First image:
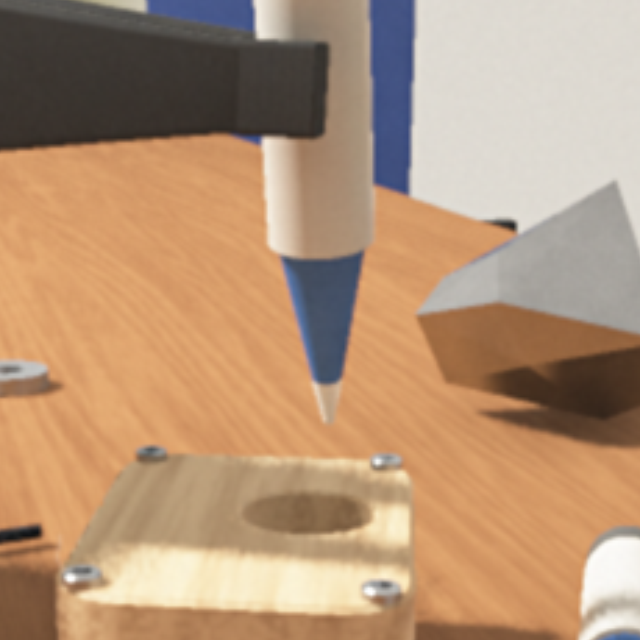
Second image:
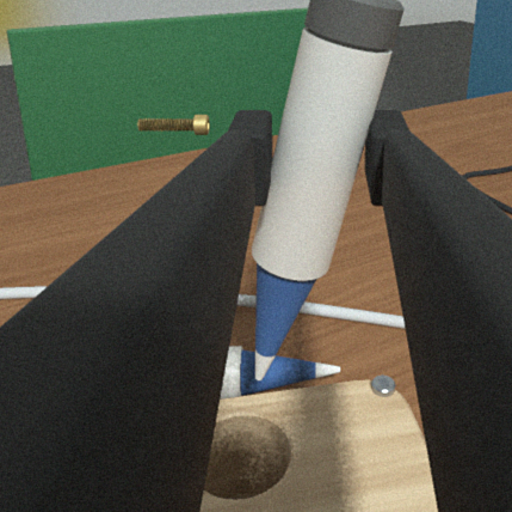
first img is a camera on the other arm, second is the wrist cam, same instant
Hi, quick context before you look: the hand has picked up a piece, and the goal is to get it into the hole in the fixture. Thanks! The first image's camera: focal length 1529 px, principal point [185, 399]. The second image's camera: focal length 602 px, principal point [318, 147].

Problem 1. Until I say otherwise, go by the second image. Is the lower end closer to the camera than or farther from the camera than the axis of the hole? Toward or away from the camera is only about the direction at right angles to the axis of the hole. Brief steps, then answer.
The second image: lower end at [258, 377], hole at [240, 452]
The first image: lower end at [329, 421], hole at [307, 511]
Let g be the gap along the axis, d the offset away from the second image's camera, and s the offset to the right in the second image
s ≈ 5.0 mm
In the second image it looks 15.6 mm out along the axis: 0.68 g + 0.74 d - 0.02 s = 15.6
In the first image it looks 16.0 mm out along the axis: 0.95 g - 0.04 d - 0.32 s = 16.0
Solving: g = 18.7 mm, d = 4.0 mm
Answer: farther
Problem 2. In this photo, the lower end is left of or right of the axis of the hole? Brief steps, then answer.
Lower end at [258, 377], hole at [240, 452]
Gap along the axis ≈ 18.7 mm
Pushed straight in, it lands at [260, 436]
Its miss has a component of 20.3 px right
Scale that way ≈ 4.05 px/mm
Offset = 20.3 / 4.05 = 5.0 mm
Answer: right
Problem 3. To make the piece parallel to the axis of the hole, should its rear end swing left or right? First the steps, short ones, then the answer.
Lower end at [258, 377]
50 mm back along its center line: [306, 195]
If it were straight, that would be at [253, 189]
The difference has a component of 52.5 px right
At about 4.69 px/mm, that's 52.5 / 4.69 = 11.2 mm
Its rear end leans asin(11.2 / 50) = 13° that way, so its lower end points left
Answer: left
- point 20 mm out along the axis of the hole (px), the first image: [309, 406]
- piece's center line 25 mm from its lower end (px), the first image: [323, 292]
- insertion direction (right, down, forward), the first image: [0.00, 0.97, 0.25]
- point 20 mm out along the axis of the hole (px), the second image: [238, 387]
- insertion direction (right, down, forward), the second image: [-0.01, 0.93, 0.36]
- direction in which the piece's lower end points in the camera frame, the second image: [-0.24, 0.91, 0.35]
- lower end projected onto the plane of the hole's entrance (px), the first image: [327, 521]
